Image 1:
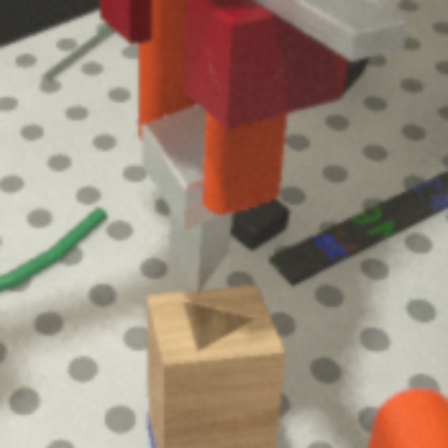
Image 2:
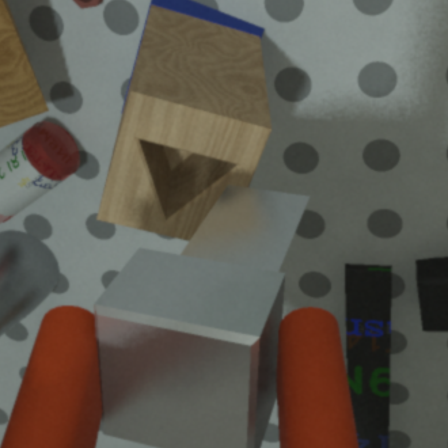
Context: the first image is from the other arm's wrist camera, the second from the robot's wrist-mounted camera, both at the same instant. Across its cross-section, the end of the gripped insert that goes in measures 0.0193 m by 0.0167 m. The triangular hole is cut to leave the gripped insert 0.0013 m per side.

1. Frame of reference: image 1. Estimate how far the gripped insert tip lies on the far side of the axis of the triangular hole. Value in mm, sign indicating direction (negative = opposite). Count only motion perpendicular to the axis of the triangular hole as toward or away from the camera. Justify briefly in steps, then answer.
Image 1: tip at (198, 266), triangular hole at (212, 321)
Image 2: tip at (267, 211), triangular hole at (180, 177)
Let g be the gap along the axis, d the offset away from image 1's camera, and s the offset to the right in image 1
s ≈ -5.2 mm
In image 1 it looks 17.8 mm out along the axis: 0.76 g + 0.65 d + 0.01 s = 17.8
In image 2 it looks 20.8 mm across the axis (right is positive): 0.91 d - 0.42 s = 20.8
Solving: g = 6.0 mm, d = 20.5 mm
Answer: 20.5
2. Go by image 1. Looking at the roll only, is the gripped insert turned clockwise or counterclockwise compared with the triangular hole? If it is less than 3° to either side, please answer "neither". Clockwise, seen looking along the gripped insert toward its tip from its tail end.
Counterclockwise
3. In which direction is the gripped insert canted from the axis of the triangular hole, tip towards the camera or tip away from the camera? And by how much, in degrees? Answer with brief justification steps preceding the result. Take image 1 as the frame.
If it were straight, the gripped insert would be seen about 53° from end-on
It's seen about 33° from end-on
Its tail end leans 53 - 33 = 20° towards the camera, so its tip points away from the camera
Answer: Away, 20°
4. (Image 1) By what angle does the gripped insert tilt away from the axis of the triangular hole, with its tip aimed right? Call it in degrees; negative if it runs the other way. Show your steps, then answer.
Tip at (198, 266)
30 mm back along its center line: (201, 210)
If it were straight, that would be at (200, 188)
The difference has a component of 1.8 px right
At about 3.3 px/mm, that's 1.8 / 3.3 = 0.5 mm
Its tail end leans asin(0.5 / 30) = 1° that way, so its tip points left
Answer: -1
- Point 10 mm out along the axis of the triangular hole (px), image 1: (213, 296)
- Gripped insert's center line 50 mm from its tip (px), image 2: (199, 342)
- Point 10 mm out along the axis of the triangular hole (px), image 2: (178, 202)
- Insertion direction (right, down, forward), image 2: [-0.02, -0.54, 0.84]
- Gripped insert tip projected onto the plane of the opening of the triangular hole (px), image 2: (265, 197)
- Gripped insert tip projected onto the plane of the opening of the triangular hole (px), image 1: (198, 280)
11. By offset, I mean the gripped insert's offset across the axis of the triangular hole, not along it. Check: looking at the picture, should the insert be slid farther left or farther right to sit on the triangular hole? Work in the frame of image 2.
Farther left
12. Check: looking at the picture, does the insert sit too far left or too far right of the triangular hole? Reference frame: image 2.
Too far right
